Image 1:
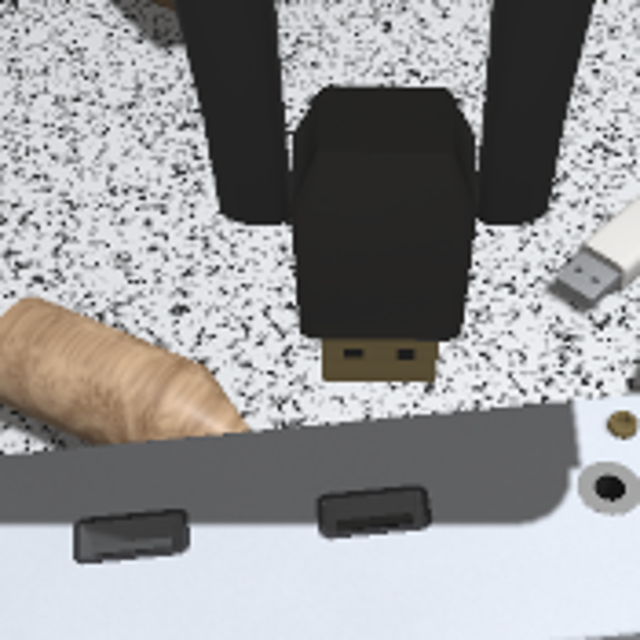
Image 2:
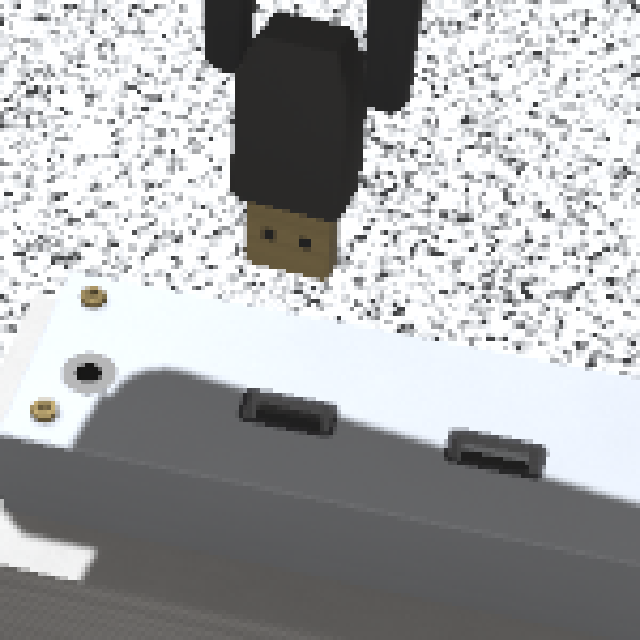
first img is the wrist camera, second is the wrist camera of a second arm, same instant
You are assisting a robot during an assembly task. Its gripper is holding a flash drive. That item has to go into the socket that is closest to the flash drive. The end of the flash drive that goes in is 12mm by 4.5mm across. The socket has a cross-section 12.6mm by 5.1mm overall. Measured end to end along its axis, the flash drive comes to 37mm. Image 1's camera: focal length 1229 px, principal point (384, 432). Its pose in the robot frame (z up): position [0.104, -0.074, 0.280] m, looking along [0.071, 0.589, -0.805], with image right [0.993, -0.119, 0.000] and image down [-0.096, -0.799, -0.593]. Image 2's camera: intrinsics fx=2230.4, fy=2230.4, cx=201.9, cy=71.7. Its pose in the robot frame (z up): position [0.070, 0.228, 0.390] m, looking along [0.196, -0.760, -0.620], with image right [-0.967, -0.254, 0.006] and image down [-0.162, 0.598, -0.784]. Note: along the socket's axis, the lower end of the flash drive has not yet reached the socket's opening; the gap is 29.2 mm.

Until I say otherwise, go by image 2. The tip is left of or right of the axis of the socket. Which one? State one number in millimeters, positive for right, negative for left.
-0.7

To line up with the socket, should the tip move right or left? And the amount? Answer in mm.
right, 0.7 mm

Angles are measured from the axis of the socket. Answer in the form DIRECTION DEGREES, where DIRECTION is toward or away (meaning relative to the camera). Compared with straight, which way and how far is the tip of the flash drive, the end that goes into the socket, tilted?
toward 7

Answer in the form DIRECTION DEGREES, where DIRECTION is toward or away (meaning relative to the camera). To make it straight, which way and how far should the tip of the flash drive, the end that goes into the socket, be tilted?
away 7

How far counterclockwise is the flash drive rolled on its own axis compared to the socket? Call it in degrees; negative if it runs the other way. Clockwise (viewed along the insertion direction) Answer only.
-7

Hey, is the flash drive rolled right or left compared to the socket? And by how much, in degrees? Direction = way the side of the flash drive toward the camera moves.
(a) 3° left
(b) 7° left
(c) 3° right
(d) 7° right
b

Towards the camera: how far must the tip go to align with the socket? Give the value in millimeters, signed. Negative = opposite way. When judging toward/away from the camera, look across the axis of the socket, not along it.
0.3
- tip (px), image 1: (379, 365)
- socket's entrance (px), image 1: (373, 511)
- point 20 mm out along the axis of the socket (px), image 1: (372, 416)
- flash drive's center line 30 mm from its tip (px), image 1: (384, 177)
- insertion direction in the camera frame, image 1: [0.00, 0.59, 0.81]
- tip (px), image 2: (290, 263)
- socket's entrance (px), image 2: (288, 412)
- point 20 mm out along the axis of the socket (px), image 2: (292, 313)
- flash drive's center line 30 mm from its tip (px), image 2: (302, 78)
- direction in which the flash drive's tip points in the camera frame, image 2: [-0.03, 0.85, 0.52]
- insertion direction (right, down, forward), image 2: [-0.01, 0.78, 0.62]
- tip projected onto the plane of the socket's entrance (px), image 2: (283, 410)
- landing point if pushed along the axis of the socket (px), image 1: (379, 512)
